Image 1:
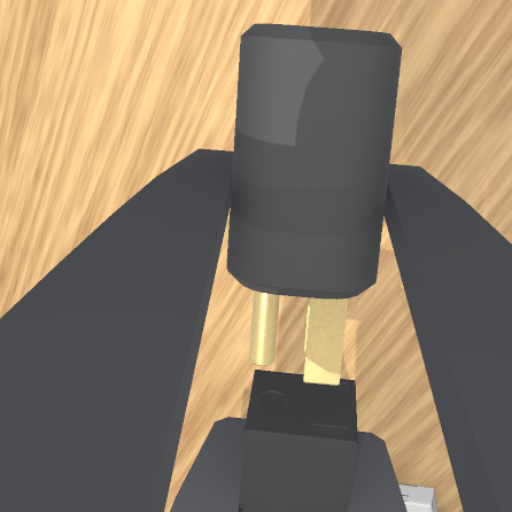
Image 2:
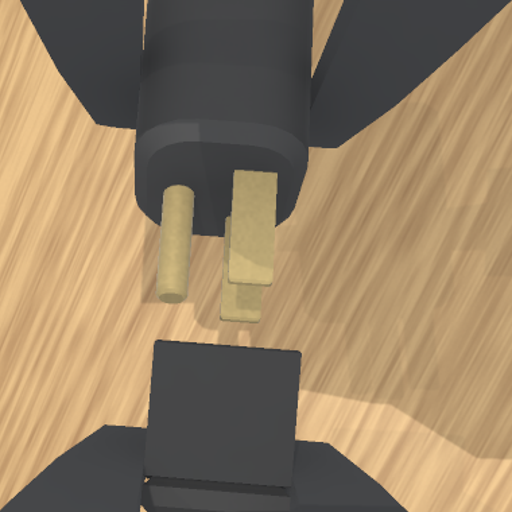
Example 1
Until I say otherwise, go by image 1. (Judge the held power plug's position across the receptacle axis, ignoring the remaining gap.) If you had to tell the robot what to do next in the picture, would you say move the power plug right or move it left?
I'd say move it right.

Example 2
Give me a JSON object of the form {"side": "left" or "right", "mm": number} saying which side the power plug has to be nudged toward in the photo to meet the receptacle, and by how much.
{"side": "right", "mm": 2.7}

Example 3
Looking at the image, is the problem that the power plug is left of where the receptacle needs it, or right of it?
It's left of it.

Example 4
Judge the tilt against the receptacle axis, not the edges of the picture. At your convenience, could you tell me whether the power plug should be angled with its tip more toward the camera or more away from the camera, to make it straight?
Away

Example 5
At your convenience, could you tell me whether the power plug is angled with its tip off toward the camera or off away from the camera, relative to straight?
Toward
